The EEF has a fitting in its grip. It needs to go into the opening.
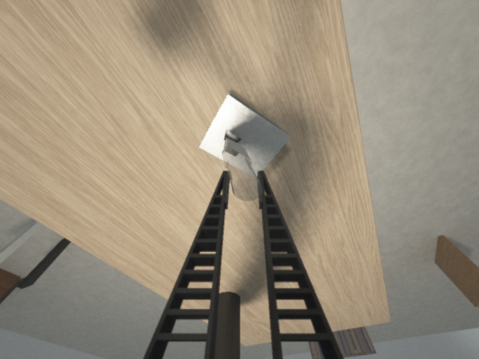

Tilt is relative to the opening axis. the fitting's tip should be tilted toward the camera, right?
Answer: yes
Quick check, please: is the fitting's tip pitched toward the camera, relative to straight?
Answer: No
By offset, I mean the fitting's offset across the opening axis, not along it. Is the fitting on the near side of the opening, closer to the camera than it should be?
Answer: No
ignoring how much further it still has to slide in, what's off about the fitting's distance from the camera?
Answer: it's too far
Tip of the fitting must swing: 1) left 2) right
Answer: 2
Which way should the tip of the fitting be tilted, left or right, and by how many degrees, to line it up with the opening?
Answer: Right, 9 degrees
